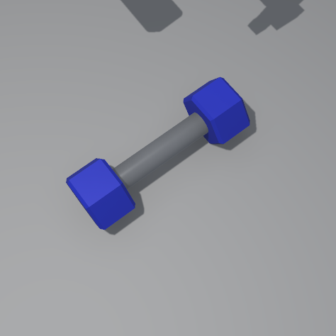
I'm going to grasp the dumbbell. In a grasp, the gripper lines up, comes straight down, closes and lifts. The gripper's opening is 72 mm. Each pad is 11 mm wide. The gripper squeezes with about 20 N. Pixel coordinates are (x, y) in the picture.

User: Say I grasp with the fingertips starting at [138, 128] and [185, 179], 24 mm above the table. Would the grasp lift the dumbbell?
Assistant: Yes
